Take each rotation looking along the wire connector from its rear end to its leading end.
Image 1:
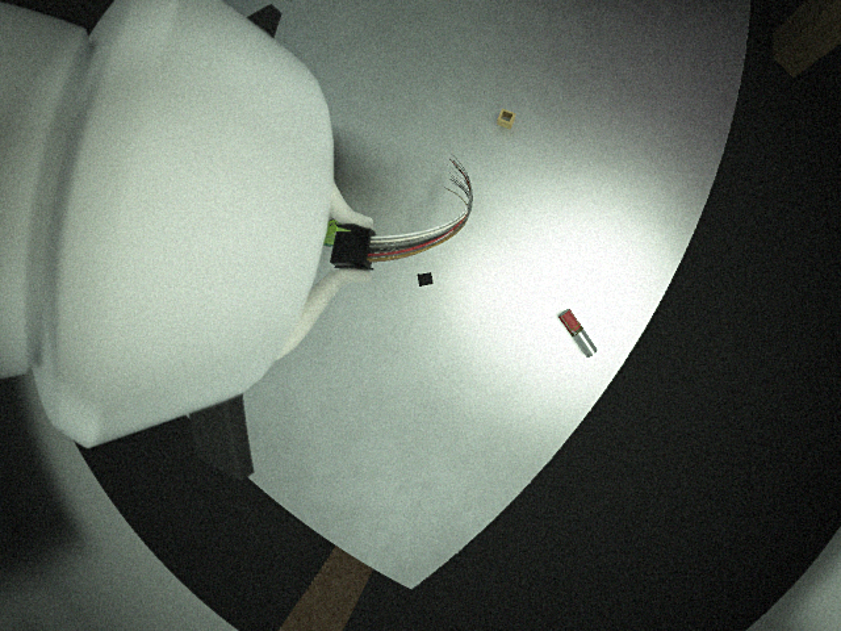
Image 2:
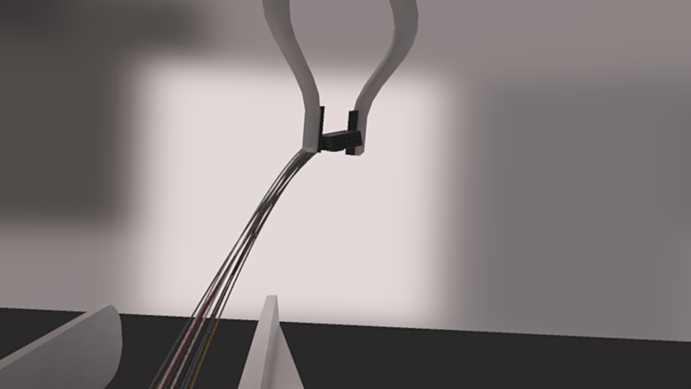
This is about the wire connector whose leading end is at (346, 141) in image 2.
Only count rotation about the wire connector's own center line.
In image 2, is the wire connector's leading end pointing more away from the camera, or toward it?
Toward

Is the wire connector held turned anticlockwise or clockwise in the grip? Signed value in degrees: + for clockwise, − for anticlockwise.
14

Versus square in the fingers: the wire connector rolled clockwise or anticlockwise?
Clockwise

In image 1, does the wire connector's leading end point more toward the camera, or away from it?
Away
